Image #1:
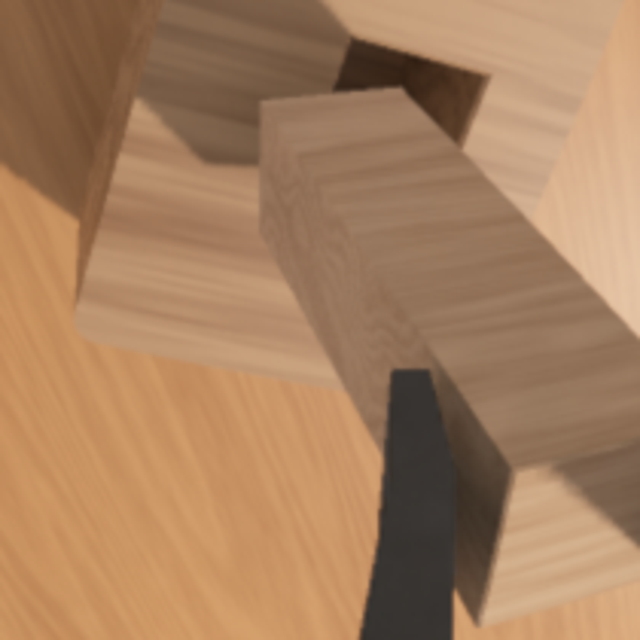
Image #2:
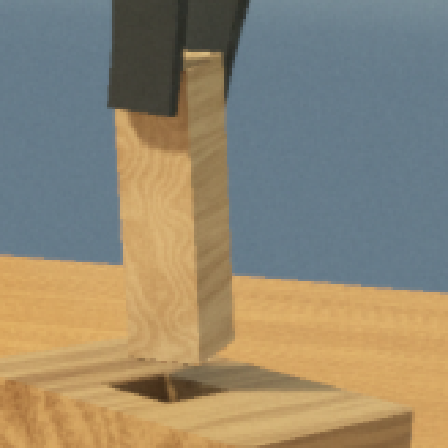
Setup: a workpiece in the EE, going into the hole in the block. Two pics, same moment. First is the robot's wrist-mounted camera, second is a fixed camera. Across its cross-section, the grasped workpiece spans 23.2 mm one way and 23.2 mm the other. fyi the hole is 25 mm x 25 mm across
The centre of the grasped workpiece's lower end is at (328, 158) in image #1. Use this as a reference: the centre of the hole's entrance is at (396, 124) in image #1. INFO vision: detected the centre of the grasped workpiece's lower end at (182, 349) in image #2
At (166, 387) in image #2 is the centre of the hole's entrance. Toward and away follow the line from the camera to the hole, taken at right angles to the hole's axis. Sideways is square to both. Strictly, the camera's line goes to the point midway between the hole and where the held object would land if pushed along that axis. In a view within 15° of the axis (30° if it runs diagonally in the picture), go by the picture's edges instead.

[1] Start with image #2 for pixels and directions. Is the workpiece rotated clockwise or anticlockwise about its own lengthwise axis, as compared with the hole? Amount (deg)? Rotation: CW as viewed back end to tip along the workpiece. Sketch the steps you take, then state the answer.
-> Across its tip, its midline runs from (147, 345) to (217, 353)
Matched to the hole, that would run from (154, 341) to (210, 357)
So it's rolled about 17° anticlockwise
Answer: anticlockwise, 17 deg

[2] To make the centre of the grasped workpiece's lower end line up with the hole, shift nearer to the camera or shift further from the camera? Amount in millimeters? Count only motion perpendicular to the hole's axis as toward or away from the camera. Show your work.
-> Image #2: tip at (182, 349), hole at (166, 387)
Image #1: tip at (328, 158), hole at (396, 124)
Let g be the gap along the axis, d the offset away from image #2's camera, and s the offset to the right in image #2
s ≈ 4.1 mm
In image #2 it looks 11.5 mm out along the axis: 0.97 g + 0.23 d = 11.5
In image #1 it looks -12.4 mm across the axis (right is positive): -0.99 d + 0.11 s = -12.4
Solving: g = 8.8 mm, d = 13.0 mm
Answer: nearer, 13.0 mm

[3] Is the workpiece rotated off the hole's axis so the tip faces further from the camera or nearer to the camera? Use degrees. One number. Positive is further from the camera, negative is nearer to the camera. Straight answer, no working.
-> 7

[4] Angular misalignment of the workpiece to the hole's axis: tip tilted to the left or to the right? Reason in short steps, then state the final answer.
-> Tip at (182, 349)
50 mm back along its center line: (174, 184)
If it were straight, that would be at (192, 180)
The difference has a component of 17.9 px to the left
At about 3.47 px/mm, that's 17.9 / 3.47 = 5.2 mm
Its back end leans asin(5.2 / 50) = 6° that way, so its tip points to the right
Answer: right

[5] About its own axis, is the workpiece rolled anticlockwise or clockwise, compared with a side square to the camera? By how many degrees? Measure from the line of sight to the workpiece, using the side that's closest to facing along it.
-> clockwise, 27 deg

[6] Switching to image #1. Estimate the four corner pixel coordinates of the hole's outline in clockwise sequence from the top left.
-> (352, 38), (487, 76), (435, 203), (305, 172)

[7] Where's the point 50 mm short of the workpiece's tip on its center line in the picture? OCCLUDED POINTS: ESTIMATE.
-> (454, 332)

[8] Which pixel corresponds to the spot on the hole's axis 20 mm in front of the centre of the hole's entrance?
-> (426, 173)

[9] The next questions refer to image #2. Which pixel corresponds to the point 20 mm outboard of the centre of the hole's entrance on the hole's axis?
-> (169, 320)

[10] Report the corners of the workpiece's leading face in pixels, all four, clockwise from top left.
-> (129, 357), (164, 333), (234, 341), (200, 366)

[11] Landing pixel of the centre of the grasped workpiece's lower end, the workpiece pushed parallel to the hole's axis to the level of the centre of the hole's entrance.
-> (180, 378)

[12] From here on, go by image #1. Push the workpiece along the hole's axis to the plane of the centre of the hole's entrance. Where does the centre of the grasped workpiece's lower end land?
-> (318, 137)

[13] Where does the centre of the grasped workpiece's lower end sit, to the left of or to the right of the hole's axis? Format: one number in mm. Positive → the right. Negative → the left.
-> -12.8

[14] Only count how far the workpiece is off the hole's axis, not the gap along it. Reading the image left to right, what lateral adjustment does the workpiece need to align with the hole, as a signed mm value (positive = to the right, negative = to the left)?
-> +12.8 mm

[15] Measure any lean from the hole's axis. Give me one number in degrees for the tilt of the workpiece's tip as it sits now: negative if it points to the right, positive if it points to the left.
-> +6°

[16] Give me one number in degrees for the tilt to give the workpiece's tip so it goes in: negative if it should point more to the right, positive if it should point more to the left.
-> -6°
